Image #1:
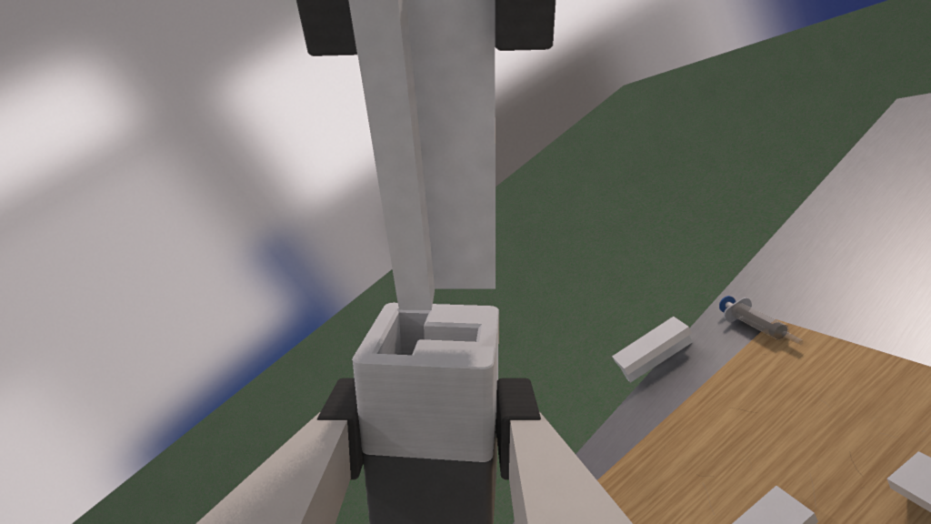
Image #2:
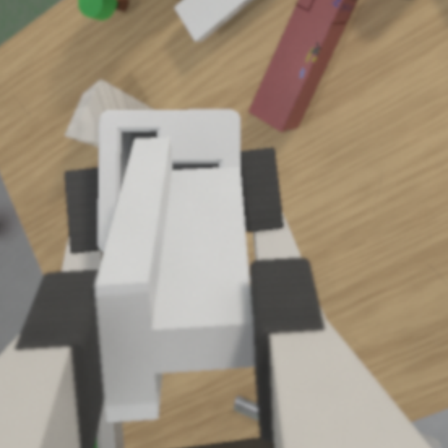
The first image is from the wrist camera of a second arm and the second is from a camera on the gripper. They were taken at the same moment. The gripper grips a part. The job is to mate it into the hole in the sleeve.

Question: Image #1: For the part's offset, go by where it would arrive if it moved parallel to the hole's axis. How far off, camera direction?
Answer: 0.8 mm too close to the camera.

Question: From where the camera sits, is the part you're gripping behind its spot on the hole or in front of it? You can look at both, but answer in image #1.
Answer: In front

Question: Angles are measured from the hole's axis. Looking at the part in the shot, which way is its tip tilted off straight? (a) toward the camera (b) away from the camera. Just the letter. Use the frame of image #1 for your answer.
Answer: b

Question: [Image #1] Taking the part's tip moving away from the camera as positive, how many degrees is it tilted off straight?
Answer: 17°

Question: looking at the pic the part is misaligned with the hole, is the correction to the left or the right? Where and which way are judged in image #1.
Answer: to the left

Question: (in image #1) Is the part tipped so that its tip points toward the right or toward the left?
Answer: Its tip points toward the right.

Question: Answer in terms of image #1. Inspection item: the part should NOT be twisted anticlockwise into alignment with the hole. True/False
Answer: True

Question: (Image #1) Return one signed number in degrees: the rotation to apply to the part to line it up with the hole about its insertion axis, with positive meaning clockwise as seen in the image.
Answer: 3
